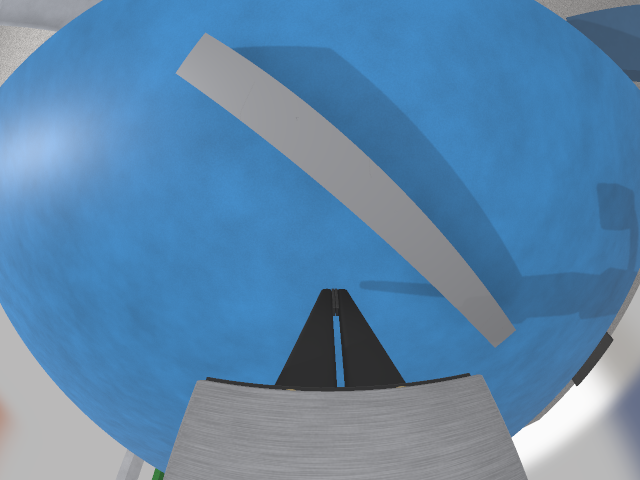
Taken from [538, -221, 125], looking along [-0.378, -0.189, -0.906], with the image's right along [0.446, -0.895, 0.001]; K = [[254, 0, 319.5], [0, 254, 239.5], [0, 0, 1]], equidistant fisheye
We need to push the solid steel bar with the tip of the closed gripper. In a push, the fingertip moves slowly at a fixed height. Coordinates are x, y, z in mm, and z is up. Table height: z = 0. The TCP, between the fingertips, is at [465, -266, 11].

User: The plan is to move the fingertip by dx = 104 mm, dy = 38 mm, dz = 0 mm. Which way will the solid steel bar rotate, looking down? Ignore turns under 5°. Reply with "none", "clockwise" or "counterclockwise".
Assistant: clockwise

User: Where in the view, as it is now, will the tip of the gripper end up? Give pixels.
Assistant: [366, 77]

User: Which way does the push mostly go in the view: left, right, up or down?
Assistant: up

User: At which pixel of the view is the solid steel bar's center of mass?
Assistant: [406, 226]
